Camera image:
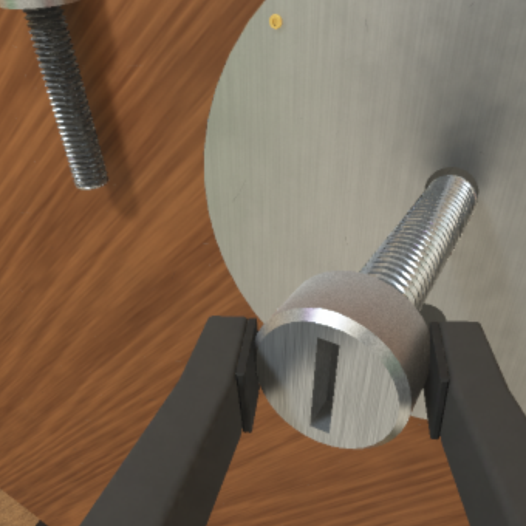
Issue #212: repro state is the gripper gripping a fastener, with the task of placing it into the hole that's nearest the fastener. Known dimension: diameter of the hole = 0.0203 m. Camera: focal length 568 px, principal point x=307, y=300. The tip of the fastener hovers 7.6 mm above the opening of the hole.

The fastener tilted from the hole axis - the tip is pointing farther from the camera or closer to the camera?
farther

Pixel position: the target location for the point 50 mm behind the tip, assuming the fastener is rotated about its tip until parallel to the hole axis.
x=431, y=270

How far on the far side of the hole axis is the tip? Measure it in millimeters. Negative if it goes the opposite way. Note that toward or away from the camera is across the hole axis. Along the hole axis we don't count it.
-1

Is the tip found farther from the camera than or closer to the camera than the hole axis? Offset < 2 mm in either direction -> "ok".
ok

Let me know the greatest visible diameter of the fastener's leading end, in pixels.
49 px

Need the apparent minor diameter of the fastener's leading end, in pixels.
46 px

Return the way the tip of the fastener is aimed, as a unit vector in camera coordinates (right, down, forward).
[0.43, -0.49, 0.76]

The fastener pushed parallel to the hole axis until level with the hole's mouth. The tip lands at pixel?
x=453, y=191

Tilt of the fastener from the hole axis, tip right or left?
right

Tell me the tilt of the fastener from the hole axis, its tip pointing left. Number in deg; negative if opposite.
-7.8

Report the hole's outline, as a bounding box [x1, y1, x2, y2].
[424, 167, 478, 216]

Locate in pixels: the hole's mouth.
x=451, y=192

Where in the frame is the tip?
x=450, y=199
